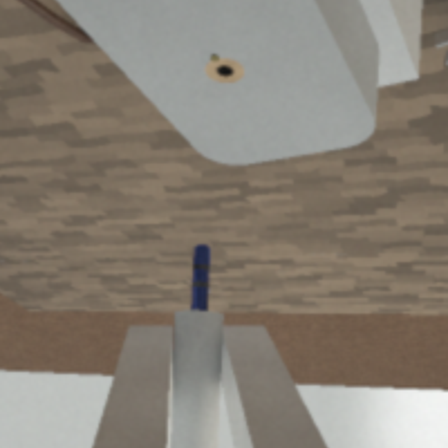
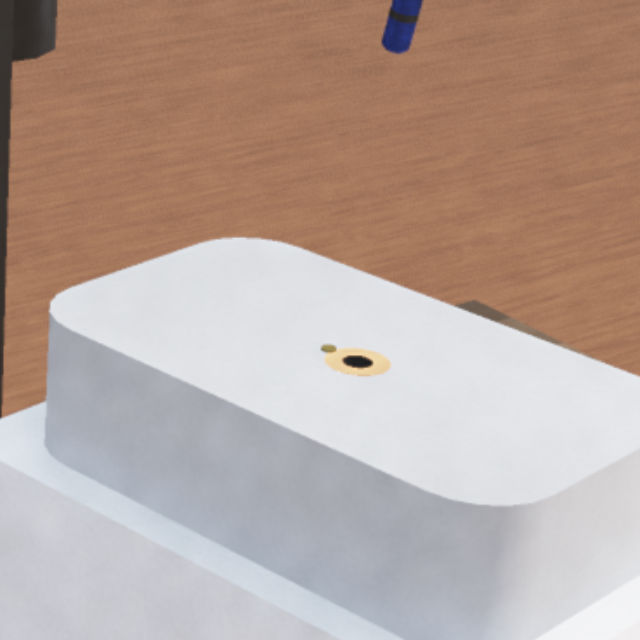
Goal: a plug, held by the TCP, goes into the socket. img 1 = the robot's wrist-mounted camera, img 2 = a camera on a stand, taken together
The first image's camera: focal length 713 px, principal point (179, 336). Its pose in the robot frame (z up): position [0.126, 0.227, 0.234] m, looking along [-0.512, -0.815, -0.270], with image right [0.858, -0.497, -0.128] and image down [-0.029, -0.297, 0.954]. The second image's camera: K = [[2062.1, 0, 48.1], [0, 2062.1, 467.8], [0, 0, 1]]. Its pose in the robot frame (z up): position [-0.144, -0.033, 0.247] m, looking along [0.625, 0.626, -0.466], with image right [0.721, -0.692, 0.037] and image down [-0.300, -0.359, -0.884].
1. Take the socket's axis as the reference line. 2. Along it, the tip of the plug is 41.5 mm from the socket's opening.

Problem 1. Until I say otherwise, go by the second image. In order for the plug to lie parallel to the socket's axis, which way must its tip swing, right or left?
right
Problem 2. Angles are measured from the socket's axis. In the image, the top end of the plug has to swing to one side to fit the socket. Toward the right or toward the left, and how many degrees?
Toward the left, 8°
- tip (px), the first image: (202, 245)
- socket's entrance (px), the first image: (224, 70)
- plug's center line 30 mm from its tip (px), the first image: (195, 393)
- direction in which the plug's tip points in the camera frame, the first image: [0.05, -0.99, 0.10]
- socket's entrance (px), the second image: (357, 362)
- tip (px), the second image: (394, 49)
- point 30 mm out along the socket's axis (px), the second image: (383, 140)
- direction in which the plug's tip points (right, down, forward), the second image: [-0.16, 0.79, 0.59]
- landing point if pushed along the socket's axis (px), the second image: (357, 361)
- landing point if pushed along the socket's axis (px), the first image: (225, 70)
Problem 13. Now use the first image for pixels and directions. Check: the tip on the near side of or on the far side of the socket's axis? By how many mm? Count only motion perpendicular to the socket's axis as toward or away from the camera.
near side, 0.1 mm
